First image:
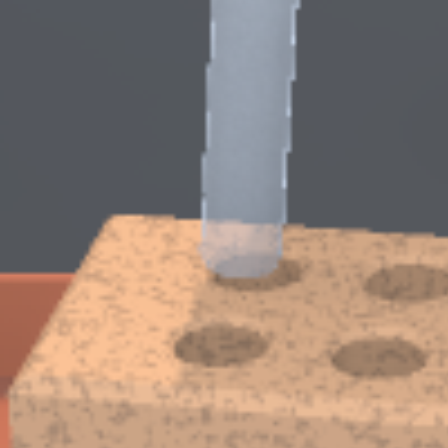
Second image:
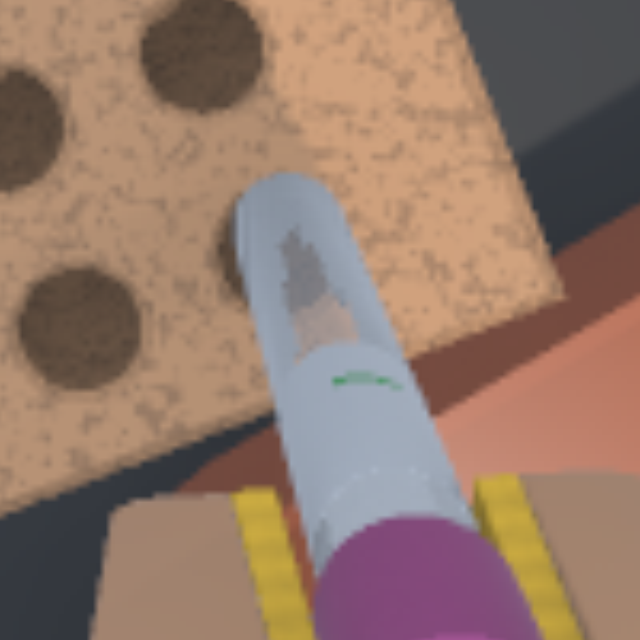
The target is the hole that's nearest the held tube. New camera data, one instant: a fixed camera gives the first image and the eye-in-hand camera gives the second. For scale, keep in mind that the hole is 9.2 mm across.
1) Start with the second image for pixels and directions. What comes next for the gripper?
Swing the held tube's rear end 6° right, pivoting on its tip. Move the held tube 2.6 mm down in the image. Then push it straight in.

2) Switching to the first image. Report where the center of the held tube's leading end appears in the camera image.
(240, 260)

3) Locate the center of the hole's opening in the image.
(256, 267)

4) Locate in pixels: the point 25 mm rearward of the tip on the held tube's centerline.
(252, 40)

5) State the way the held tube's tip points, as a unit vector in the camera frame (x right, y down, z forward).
[-0.07, 0.86, 0.51]

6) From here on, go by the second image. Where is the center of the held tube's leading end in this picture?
(288, 225)

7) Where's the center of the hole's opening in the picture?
(282, 254)

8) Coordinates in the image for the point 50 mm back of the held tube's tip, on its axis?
(361, 446)

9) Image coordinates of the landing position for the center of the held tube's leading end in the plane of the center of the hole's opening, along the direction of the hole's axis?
(283, 219)

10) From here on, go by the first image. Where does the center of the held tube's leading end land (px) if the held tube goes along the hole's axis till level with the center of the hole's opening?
(241, 277)
